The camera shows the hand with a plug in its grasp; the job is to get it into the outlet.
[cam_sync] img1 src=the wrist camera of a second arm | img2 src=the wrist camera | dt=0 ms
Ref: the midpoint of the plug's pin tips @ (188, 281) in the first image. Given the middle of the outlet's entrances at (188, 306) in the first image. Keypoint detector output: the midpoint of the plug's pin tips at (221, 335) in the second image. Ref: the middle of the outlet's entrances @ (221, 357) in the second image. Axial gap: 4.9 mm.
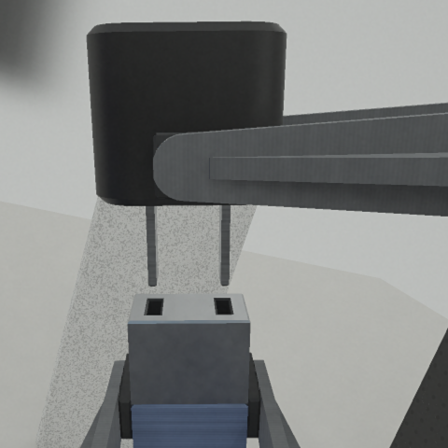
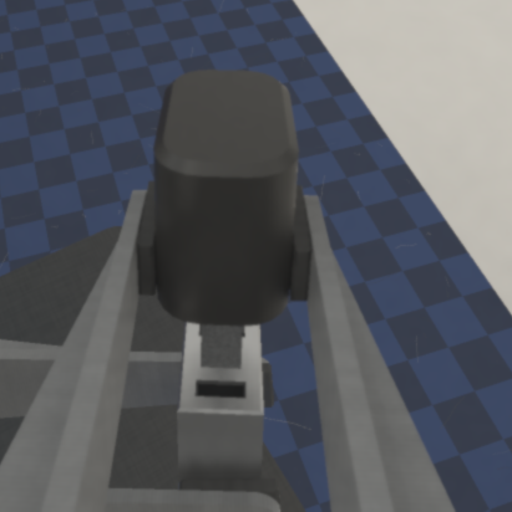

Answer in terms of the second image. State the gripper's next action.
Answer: It's lined up and straight, so slide it straight in.
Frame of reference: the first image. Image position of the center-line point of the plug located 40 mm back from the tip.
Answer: (186, 41)
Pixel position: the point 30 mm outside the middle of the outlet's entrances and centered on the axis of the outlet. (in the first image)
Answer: (187, 138)
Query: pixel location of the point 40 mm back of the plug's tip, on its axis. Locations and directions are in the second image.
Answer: (226, 122)
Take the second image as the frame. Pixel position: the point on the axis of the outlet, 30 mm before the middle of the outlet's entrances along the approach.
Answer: (222, 209)
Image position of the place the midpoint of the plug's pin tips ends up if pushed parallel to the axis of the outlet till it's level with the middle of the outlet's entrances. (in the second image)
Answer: (221, 358)
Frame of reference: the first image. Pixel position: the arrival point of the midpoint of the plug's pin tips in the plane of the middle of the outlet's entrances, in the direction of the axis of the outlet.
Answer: (188, 306)
